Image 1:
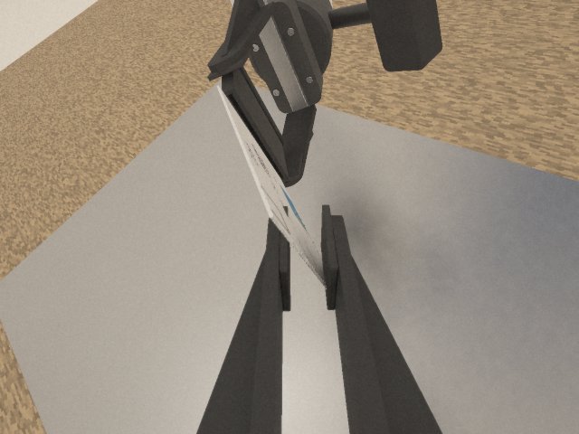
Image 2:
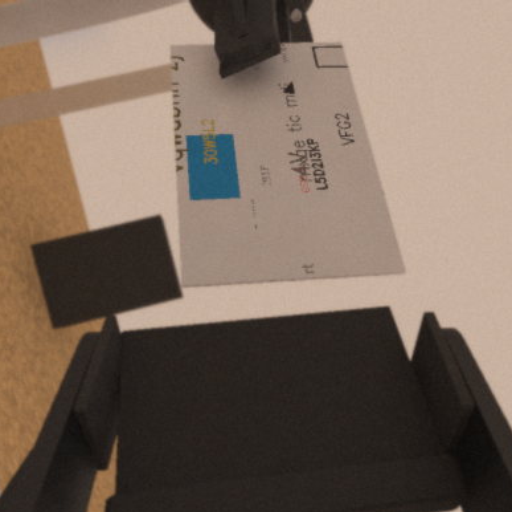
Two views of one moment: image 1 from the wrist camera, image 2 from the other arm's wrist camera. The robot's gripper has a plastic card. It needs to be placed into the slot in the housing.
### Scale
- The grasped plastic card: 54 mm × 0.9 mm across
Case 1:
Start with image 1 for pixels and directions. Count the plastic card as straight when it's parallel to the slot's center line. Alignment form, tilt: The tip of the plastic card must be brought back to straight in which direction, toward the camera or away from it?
The tip must be brought back 5.4° toward the camera.
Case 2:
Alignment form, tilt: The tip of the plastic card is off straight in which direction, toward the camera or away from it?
The tip is off straight by 5.4° away from the camera.
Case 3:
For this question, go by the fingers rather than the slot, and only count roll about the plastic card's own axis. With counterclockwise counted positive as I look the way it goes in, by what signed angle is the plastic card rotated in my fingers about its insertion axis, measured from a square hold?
24.5°
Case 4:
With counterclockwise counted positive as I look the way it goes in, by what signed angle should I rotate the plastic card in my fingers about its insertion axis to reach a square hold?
-24.5°
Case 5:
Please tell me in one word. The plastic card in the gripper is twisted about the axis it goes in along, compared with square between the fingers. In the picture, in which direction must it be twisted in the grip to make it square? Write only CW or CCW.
CW
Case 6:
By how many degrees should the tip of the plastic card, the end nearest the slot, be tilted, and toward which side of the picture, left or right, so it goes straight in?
9.7° to the right
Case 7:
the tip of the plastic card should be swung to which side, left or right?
right
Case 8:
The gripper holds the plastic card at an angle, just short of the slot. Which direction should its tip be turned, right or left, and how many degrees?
Right, 9.7 degrees
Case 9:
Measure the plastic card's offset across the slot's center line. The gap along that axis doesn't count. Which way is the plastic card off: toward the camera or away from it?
Toward the camera, 10.1 mm.
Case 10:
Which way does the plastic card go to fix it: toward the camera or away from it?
Away from the camera, 10.1 mm.
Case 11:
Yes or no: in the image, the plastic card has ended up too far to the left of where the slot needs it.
Yes
